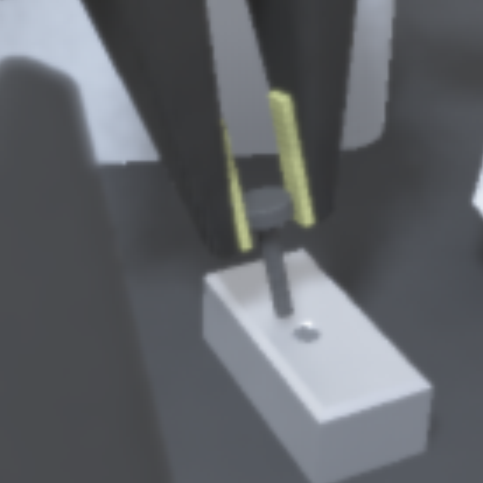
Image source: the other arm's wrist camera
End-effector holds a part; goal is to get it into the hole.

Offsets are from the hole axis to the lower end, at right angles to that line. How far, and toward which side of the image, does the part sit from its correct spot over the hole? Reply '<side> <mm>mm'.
left 5.0mm
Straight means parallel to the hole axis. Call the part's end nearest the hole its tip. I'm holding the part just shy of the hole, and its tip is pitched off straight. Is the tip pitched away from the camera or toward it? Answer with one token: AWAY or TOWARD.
TOWARD
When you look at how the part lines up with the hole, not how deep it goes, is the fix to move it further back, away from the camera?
No
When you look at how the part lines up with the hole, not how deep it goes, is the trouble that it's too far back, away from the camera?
Yes
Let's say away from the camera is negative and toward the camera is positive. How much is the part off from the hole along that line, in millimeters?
-3.4 mm
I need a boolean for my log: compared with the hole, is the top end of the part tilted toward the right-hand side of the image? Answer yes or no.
no
